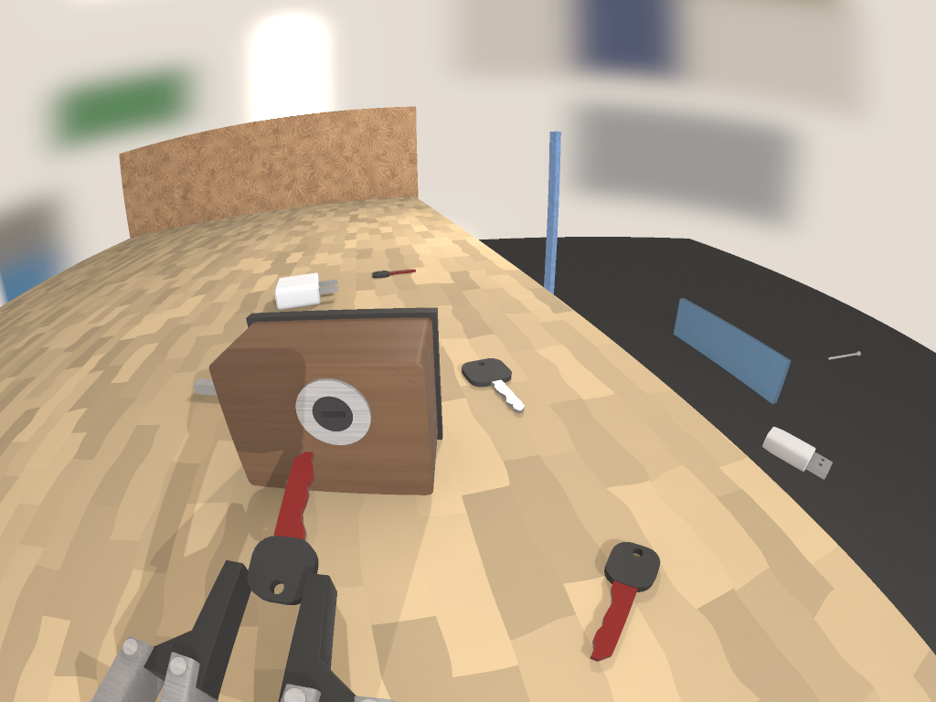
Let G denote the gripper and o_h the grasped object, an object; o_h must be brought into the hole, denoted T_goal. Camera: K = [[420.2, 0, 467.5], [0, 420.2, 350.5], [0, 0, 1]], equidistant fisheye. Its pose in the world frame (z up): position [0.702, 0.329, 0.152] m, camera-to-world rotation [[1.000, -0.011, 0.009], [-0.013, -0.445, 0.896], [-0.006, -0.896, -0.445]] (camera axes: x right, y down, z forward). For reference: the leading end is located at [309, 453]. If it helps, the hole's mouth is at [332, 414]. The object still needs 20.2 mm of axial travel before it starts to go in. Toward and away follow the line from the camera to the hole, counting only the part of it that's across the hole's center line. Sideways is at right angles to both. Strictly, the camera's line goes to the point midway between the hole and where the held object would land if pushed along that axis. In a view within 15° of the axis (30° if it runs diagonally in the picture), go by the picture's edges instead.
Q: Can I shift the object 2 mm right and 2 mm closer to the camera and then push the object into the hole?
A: Not yet. Tilt the object's rear end 7° left and 12° closer to the camera, pivoting on its leading end. Then make that move, and guide it straight in.

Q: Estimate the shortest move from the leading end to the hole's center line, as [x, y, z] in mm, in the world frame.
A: [2.4, 0.0, 1.0]

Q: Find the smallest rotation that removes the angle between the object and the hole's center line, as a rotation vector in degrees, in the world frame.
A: [-14, 0, 0]

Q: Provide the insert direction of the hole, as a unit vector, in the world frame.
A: [0.00, 1.00, 0.00]
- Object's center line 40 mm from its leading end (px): [281, 575]
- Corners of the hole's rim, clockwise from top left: [319, 411], [344, 411], [345, 417], [320, 417]
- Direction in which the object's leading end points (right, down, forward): [-0.02, -0.65, 0.76]
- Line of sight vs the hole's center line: 39°
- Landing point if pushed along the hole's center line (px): [326, 416]
